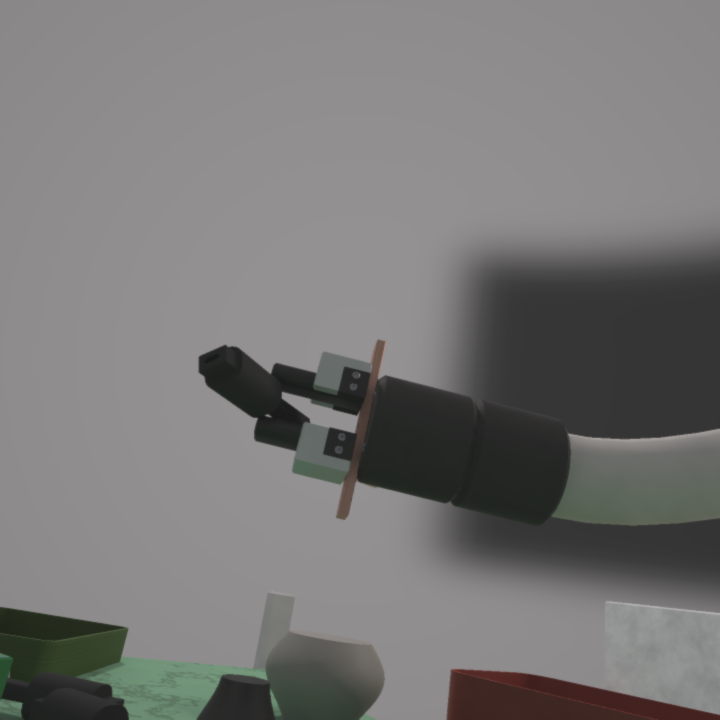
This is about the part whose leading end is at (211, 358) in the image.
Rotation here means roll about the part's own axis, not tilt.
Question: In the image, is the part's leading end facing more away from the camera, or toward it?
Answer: Toward
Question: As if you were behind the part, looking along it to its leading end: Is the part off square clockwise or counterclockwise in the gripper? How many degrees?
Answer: 22° clockwise
